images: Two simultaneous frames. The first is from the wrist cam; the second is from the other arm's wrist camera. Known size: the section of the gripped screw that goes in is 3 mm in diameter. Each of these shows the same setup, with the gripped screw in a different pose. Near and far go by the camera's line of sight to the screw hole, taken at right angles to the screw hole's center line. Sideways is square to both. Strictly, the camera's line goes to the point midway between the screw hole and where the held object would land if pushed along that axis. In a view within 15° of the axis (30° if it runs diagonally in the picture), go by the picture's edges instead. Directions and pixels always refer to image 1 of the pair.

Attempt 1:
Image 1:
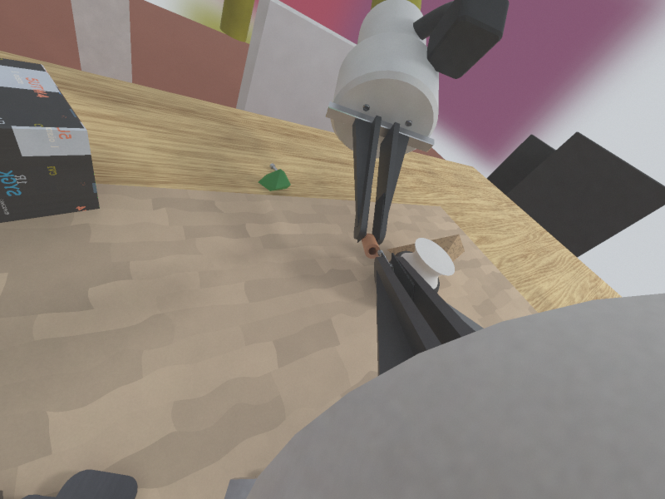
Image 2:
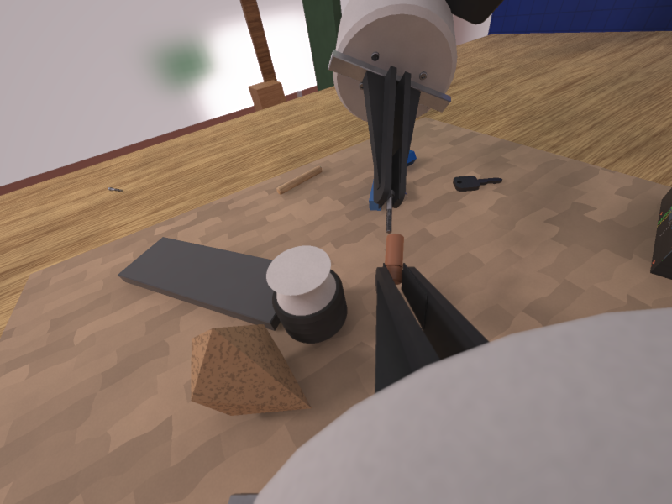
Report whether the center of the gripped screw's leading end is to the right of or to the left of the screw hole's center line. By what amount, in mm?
Right, 3.7 mm
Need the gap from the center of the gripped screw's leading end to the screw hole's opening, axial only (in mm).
1.8 mm

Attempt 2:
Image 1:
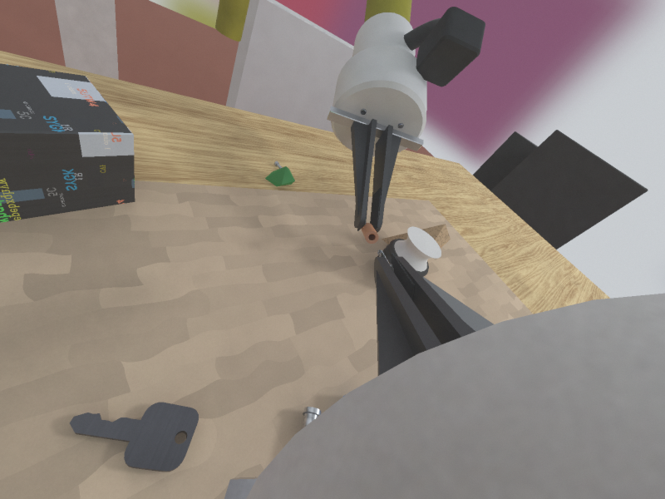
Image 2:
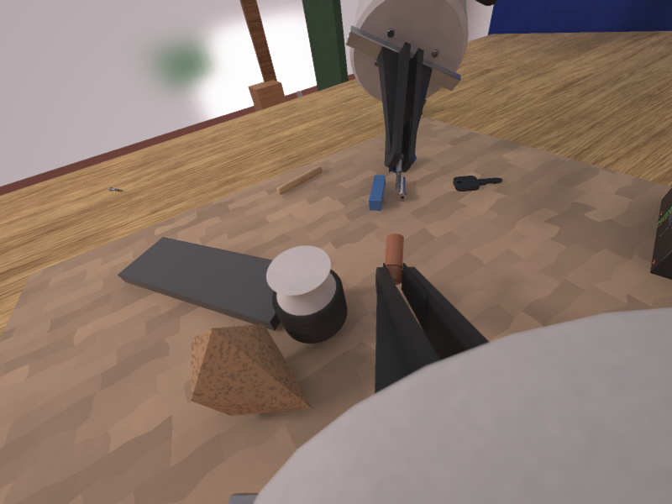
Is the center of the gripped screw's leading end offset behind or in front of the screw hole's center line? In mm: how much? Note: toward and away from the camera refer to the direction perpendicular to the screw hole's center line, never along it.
0.0 mm
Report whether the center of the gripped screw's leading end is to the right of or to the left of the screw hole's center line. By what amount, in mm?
0.0 mm
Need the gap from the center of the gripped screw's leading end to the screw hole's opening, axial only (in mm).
28.1 mm
